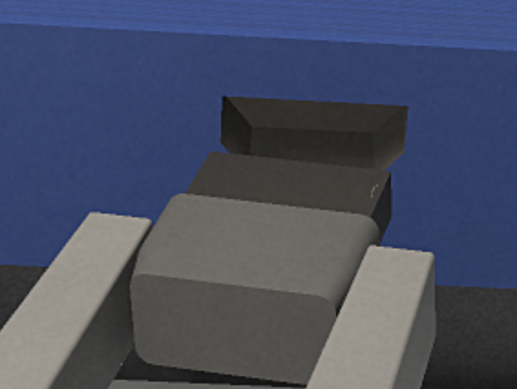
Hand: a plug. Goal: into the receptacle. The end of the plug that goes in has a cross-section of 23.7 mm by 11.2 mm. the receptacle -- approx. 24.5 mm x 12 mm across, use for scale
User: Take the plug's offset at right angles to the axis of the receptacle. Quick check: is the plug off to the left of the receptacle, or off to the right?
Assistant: It's off to the left.
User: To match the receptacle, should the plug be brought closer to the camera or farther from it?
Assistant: Closer
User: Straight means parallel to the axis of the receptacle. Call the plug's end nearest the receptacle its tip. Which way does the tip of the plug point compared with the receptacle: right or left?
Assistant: Right
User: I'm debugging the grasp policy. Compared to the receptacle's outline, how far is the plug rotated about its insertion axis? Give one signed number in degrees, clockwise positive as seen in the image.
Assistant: -5°
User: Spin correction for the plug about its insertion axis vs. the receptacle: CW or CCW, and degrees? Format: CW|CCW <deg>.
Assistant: CW 5
